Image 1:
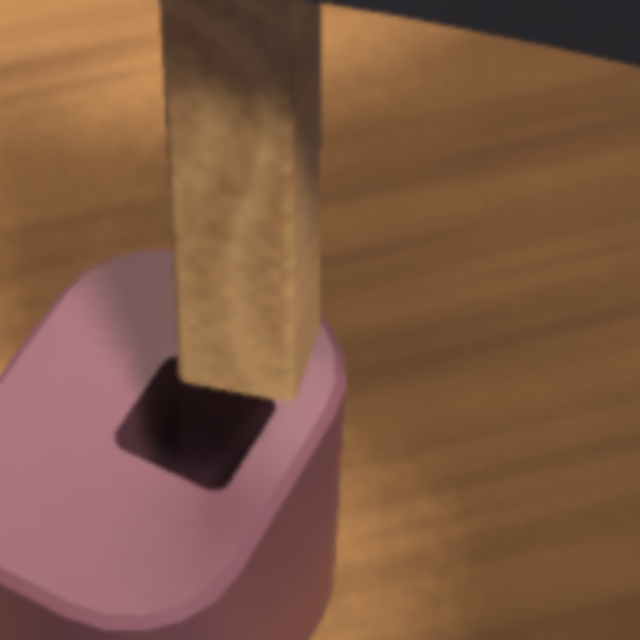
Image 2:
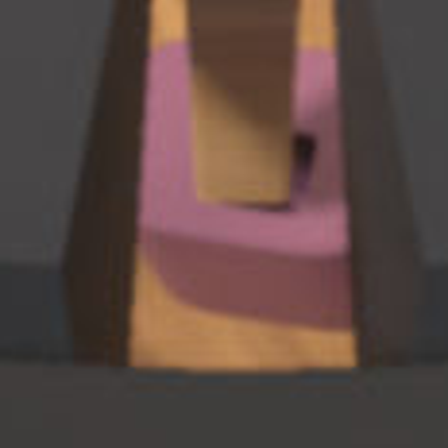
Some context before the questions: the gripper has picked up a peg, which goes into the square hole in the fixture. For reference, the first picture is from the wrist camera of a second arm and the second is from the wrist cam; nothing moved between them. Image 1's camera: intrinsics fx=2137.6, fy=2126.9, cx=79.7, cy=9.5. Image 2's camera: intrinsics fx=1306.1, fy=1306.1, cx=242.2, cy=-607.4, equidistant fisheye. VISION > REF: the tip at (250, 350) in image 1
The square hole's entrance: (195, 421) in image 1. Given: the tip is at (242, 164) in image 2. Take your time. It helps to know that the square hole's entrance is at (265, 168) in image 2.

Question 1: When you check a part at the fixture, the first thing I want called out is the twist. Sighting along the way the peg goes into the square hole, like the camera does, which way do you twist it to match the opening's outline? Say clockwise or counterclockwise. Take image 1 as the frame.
clockwise
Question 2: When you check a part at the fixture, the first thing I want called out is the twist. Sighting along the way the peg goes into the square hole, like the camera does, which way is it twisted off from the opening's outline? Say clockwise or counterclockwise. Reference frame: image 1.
counterclockwise
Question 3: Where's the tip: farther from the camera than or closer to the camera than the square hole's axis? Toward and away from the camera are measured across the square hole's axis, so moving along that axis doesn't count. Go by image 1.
closer
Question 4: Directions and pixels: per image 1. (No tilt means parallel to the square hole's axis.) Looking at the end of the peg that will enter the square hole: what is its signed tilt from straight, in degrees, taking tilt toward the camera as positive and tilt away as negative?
9°
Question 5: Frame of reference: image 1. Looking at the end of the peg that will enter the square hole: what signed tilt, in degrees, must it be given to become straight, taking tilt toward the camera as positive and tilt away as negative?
-9°
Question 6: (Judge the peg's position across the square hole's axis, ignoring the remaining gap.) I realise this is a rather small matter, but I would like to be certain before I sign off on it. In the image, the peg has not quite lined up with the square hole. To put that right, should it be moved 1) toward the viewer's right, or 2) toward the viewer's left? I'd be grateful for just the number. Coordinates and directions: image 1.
2
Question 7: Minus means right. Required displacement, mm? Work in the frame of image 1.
5.3 mm
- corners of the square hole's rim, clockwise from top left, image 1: (170, 350), (282, 400), (221, 496), (107, 442)
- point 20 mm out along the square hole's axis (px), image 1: (191, 296)
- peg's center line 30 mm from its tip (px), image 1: (244, 95)
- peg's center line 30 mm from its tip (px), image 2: (242, 37)
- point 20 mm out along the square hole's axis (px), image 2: (244, 105)
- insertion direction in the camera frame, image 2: [0.14, 0.84, 0.53]
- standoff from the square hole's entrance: 14.9 mm
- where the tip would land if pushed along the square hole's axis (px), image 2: (258, 207)
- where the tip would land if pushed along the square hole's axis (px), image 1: (249, 442)
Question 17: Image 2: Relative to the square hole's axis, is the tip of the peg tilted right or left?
left
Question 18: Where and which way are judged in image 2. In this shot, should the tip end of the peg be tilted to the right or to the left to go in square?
It should be tilted to the right.
